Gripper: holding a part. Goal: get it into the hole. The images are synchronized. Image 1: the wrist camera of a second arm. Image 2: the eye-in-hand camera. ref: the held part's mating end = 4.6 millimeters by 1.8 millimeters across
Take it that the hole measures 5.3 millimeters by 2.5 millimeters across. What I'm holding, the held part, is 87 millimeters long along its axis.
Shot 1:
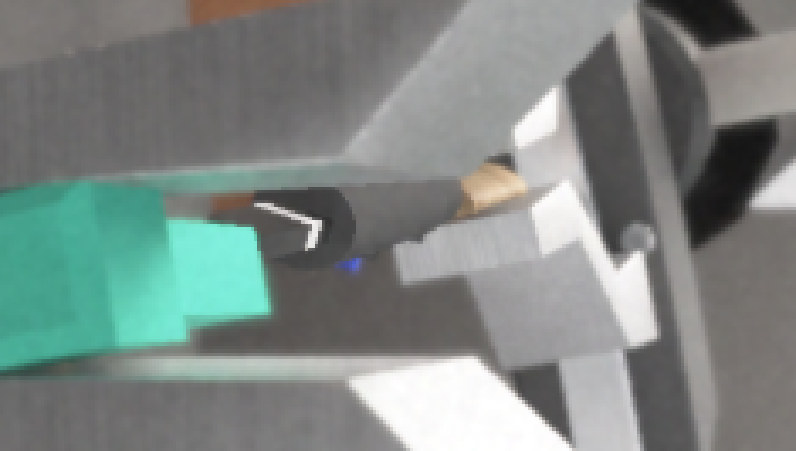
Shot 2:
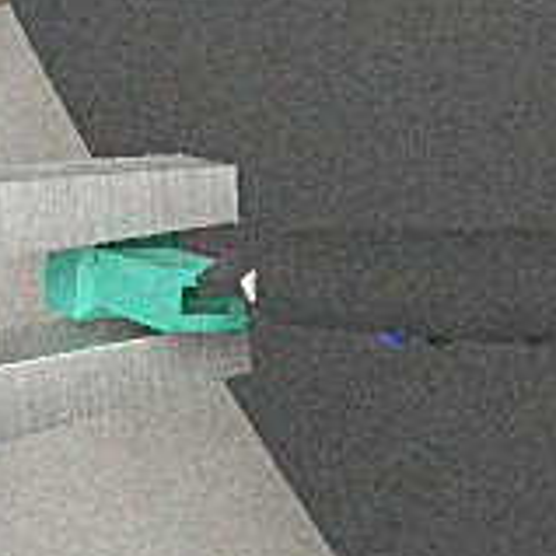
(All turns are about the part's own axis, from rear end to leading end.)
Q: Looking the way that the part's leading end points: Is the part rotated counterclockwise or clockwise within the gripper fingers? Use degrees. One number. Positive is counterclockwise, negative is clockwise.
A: 30.2
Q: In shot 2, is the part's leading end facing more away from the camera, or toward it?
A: away
